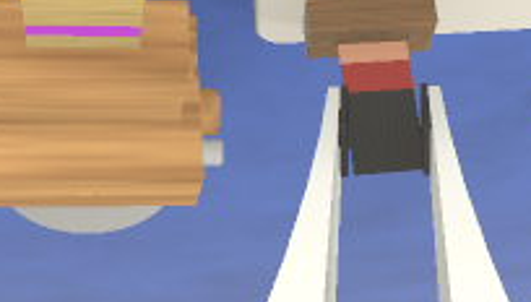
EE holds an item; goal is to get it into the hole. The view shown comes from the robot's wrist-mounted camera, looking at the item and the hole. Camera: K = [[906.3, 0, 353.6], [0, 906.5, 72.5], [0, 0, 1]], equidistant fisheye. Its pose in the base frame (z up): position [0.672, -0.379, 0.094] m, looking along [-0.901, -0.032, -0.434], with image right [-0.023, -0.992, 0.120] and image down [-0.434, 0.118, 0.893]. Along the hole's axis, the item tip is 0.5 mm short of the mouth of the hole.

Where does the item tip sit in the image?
[372, 43]
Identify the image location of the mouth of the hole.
[371, 41]
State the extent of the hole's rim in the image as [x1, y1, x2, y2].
[334, 37, 408, 45]
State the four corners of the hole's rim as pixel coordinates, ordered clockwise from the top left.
[335, 41], [408, 37], [407, 41], [334, 45]
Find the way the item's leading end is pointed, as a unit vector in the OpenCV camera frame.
[-0.12, -0.90, 0.43]
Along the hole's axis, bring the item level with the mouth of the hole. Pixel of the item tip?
[371, 41]
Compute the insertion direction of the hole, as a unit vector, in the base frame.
[0.00, 0.00, -1.00]
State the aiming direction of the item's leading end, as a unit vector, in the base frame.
[0.00, 0.00, -1.00]
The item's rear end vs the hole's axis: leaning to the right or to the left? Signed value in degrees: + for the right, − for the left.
0
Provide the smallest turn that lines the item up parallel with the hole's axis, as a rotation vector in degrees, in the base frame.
[0, 0, 0]
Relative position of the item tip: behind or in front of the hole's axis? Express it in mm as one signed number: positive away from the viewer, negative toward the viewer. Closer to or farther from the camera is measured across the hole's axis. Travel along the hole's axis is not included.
0
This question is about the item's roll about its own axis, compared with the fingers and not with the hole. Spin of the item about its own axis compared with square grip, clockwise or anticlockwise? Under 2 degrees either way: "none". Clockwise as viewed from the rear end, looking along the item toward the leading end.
Clockwise
